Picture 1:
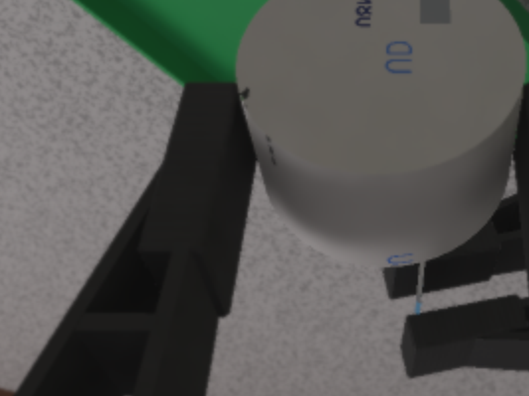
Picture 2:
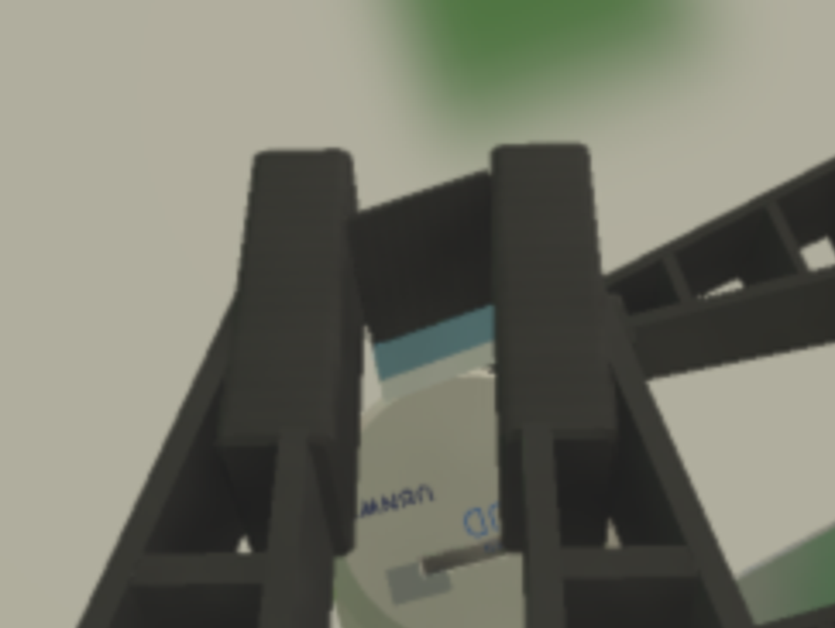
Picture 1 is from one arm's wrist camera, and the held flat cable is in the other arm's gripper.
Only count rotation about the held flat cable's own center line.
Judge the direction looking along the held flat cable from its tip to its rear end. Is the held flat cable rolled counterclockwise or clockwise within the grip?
Clockwise

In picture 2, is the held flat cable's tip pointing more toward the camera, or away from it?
Away

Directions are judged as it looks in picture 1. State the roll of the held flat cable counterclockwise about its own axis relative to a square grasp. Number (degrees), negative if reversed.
-20

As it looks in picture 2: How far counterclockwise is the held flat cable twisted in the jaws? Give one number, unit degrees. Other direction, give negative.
20

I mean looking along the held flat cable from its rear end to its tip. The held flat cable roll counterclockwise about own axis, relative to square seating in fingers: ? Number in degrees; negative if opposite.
20
